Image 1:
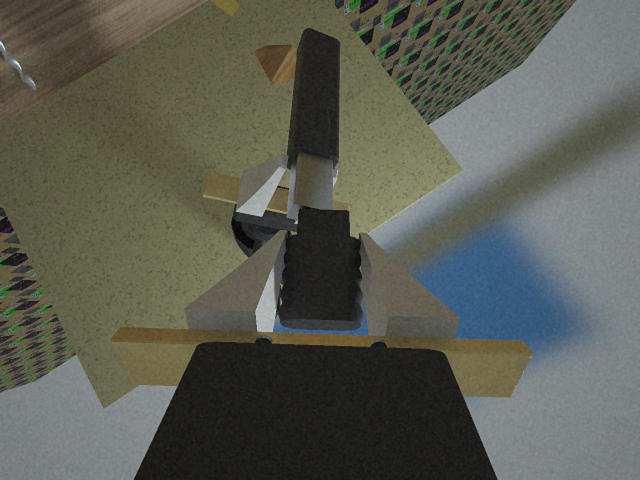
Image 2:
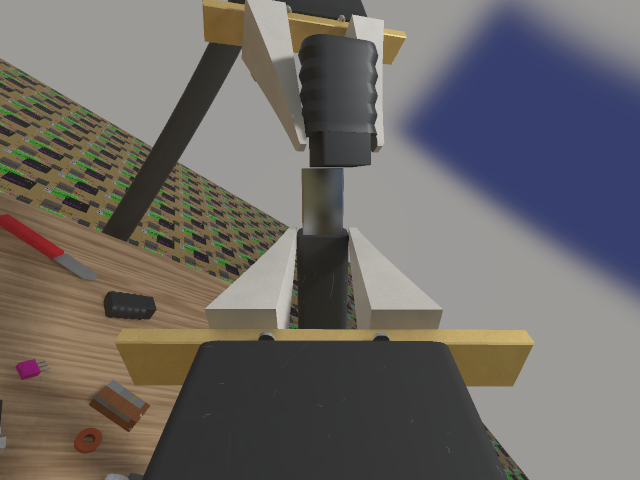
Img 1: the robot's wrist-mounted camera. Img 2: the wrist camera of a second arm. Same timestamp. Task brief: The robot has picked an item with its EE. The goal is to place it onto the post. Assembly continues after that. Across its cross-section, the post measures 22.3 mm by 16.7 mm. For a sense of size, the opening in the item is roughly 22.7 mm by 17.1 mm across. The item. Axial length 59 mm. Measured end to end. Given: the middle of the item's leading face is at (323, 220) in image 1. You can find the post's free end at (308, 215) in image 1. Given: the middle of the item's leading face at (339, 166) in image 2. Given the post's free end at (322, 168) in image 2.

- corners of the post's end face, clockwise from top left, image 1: (293, 203), (333, 212), (322, 225), (285, 217)
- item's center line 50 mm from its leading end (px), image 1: (321, 306)
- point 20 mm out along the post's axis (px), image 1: (307, 247)
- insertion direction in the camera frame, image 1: [0.04, -0.91, 0.42]
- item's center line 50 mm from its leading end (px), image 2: (338, 66)
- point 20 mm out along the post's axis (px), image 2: (322, 129)
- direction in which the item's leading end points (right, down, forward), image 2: [0.02, 0.98, 0.18]
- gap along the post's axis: 1.1 mm
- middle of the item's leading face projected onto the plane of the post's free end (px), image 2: (339, 168)
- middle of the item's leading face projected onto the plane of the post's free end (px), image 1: (323, 218)

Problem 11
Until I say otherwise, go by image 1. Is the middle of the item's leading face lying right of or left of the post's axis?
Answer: right

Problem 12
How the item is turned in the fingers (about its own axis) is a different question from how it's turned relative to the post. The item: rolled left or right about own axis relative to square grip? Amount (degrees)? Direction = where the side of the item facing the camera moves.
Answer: 0 degrees

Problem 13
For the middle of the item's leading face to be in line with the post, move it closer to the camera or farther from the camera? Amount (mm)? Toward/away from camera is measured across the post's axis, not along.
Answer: closer, 3.2 mm

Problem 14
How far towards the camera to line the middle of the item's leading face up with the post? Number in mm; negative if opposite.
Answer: 3.2

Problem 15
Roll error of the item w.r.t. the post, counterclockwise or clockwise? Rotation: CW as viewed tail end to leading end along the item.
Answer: counterclockwise

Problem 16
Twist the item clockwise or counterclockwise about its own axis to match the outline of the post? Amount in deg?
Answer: clockwise, 20 degrees

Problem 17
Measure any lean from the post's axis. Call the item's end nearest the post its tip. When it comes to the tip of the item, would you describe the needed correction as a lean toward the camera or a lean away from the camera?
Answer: Toward

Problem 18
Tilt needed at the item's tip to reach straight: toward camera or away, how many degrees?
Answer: Toward, 4°

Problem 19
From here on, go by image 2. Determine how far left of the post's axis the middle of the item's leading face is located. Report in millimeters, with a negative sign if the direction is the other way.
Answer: -9.1

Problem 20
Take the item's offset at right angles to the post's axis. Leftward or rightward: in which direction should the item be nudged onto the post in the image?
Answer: Leftward

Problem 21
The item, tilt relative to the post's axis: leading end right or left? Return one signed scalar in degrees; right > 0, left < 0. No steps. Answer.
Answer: 1
